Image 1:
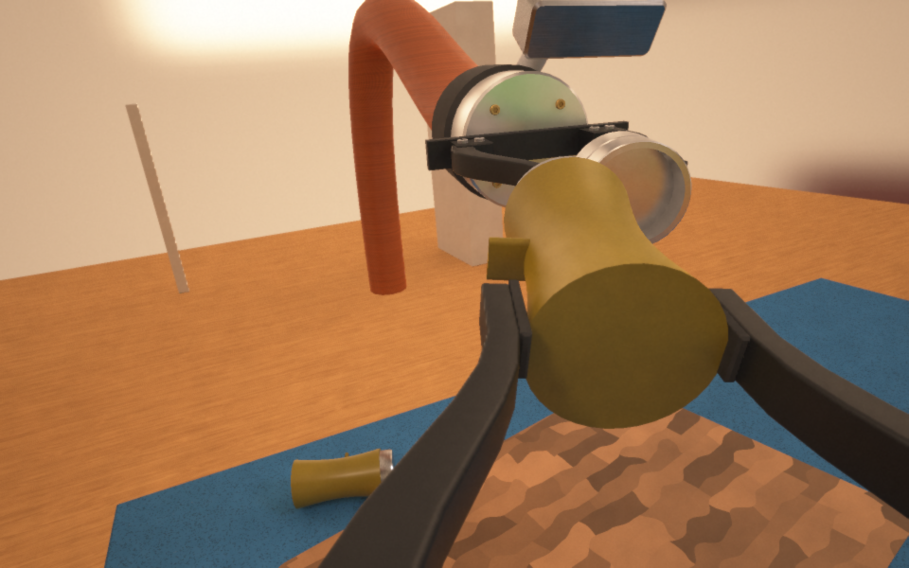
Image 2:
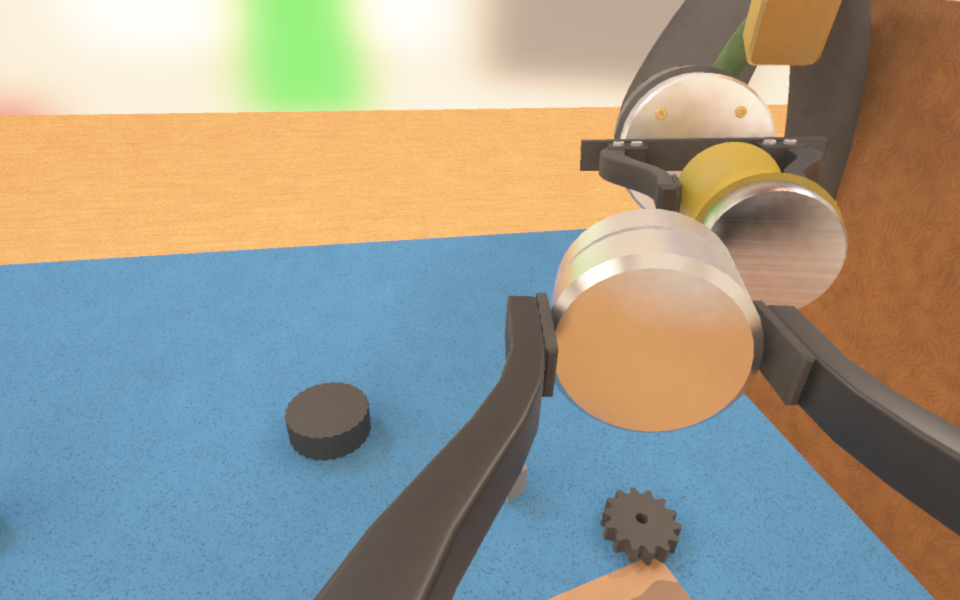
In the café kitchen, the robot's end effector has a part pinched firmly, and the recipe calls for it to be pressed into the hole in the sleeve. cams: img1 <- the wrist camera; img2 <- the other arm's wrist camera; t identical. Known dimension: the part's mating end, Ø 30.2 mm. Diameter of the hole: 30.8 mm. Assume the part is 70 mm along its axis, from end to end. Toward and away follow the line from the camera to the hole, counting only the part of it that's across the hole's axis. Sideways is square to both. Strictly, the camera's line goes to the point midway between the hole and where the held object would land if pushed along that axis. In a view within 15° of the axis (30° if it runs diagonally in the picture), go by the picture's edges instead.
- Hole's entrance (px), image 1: (636, 197)
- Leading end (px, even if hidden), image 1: (561, 208)
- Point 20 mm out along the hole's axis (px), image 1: (659, 214)
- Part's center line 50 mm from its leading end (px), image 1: (598, 295)
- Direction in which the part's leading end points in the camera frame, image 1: [0.03, -0.49, 0.87]
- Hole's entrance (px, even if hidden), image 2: (642, 292)
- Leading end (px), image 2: (770, 255)
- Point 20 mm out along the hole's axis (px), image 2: (638, 254)
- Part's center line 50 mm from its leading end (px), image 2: (736, 206)
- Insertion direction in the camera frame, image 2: [-0.21, 0.47, -0.86]
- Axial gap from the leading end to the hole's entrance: 19 mm
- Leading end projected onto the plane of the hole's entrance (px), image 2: (795, 294)
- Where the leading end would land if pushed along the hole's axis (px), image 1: (549, 192)

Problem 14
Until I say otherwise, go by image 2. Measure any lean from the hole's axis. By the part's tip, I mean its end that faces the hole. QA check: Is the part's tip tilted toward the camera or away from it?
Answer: The tip is tilted 6° toward the camera.

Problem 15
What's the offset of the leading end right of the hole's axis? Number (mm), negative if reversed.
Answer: 26

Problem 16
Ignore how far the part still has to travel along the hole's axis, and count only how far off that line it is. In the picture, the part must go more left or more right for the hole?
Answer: More left

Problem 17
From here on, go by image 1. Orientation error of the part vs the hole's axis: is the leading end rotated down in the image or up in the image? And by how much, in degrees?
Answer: Up, 5°

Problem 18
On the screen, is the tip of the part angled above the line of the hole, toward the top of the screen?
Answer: Yes

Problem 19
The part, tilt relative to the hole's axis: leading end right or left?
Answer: Right
